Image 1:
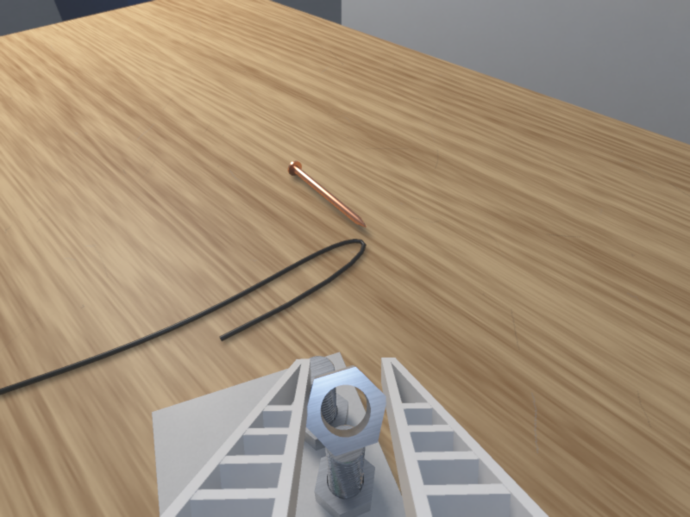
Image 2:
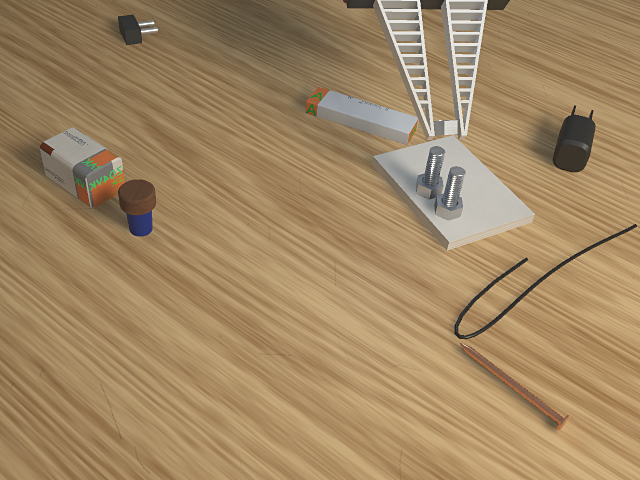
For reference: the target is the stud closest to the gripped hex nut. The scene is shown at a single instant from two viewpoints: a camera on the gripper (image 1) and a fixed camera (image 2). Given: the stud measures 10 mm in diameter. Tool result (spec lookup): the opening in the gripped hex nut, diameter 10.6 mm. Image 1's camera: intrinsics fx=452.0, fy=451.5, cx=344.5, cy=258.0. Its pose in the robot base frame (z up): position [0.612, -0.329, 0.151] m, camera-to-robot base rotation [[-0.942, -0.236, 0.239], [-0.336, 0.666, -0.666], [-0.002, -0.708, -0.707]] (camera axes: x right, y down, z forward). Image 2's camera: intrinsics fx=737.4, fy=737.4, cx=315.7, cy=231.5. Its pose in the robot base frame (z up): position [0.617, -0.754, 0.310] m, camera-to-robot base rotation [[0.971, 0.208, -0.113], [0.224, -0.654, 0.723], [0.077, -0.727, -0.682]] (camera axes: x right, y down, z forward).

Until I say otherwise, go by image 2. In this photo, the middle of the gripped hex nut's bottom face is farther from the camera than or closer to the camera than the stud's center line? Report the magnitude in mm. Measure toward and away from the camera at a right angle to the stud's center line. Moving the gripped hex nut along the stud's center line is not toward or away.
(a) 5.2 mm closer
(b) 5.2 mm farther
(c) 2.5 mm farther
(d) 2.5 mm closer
d
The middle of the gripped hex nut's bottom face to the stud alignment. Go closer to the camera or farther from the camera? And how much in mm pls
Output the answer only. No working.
Farther, 2.5 mm
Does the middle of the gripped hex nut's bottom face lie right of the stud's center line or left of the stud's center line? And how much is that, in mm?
Right, 1.4 mm
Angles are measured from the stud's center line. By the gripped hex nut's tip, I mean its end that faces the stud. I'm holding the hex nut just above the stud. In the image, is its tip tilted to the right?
Yes
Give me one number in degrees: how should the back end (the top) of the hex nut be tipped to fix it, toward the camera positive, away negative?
+31°
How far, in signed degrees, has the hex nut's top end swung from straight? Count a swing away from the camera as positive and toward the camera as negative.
+31°
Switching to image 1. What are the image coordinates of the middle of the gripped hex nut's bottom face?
(343, 405)
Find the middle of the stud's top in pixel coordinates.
(345, 443)
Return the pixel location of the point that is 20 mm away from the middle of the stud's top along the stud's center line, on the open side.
(345, 404)
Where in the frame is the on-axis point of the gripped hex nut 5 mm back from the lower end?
(344, 408)
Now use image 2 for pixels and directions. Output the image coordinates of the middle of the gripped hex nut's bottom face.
(443, 134)
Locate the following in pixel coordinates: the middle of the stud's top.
(437, 150)
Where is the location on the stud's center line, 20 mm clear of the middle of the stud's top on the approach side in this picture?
(443, 123)
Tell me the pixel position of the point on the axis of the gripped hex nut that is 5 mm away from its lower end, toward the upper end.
(443, 126)
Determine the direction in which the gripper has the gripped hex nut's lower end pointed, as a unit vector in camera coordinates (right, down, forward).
[0.05, 0.98, 0.17]
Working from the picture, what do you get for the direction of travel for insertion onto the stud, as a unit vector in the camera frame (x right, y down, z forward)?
[-0.08, 0.73, 0.68]
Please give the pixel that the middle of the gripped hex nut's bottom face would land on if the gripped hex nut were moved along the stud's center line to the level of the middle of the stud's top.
(439, 153)
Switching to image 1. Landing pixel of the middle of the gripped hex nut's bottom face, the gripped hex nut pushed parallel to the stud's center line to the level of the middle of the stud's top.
(343, 431)
